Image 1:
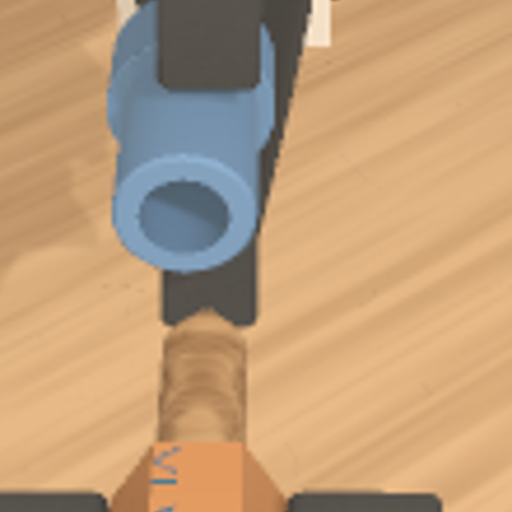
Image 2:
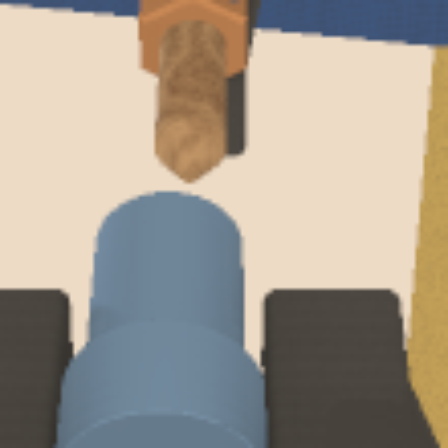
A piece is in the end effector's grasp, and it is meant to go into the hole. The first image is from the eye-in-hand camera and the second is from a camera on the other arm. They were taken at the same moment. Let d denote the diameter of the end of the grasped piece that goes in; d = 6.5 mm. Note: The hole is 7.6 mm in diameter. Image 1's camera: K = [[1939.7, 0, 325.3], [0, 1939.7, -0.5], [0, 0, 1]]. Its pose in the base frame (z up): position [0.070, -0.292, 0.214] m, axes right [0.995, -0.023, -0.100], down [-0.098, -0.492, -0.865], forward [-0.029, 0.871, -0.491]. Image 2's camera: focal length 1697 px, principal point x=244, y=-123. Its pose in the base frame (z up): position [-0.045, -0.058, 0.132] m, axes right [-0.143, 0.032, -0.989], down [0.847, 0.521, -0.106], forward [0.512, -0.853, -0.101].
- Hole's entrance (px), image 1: x=184, y=217
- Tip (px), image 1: x=206, y=316
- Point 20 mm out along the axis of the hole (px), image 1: x=173, y=382
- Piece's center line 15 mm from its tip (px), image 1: x=200, y=453
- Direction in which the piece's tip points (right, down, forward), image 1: [-0.03, -0.51, 0.86]
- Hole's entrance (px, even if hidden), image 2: x=169, y=244
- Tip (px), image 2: x=189, y=176
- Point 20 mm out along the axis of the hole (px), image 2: x=175, y=91
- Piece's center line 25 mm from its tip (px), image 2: x=194, y=10
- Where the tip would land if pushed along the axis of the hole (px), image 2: x=187, y=263
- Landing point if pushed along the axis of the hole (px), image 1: x=210, y=232
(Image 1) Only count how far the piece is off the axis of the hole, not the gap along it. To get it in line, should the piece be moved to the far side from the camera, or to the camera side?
To the camera side, 1 mm.
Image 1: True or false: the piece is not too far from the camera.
False
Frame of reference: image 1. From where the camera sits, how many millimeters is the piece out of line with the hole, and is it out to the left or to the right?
2 mm, to the right
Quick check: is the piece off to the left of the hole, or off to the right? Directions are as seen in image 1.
It's off to the right.
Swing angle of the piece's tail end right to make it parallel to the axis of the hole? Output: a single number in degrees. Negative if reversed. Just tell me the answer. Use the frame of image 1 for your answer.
0
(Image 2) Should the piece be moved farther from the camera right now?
No
